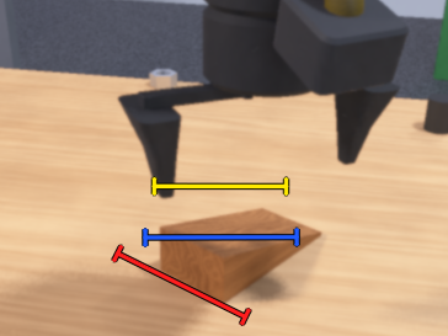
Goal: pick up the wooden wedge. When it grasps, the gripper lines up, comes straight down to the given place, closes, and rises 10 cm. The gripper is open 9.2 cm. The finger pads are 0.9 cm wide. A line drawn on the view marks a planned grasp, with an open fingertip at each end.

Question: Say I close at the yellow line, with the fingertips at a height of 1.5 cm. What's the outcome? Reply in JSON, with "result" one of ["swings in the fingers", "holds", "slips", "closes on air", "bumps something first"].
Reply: {"result": "closes on air"}
